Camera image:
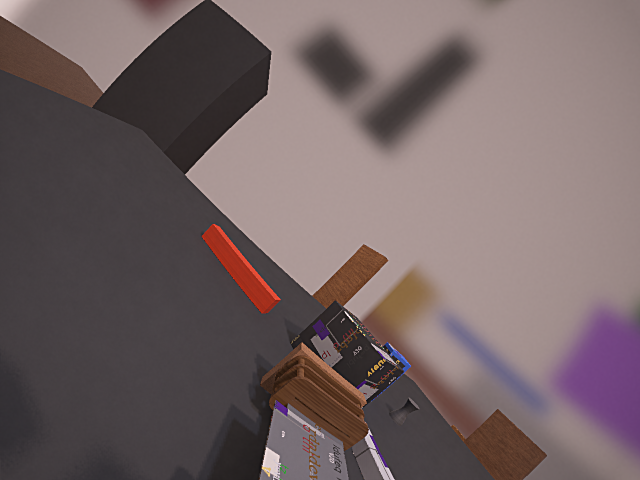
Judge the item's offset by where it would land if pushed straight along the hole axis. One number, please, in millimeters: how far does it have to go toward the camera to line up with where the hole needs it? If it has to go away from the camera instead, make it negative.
-16.3 mm
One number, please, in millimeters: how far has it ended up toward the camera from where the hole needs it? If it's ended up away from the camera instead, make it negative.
+16.3 mm
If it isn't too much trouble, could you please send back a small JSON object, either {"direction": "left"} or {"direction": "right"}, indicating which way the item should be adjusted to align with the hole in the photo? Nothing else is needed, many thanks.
{"direction": "right"}
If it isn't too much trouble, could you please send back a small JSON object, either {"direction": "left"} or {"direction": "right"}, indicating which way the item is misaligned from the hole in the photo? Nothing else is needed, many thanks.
{"direction": "left"}
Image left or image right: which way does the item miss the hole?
Image left
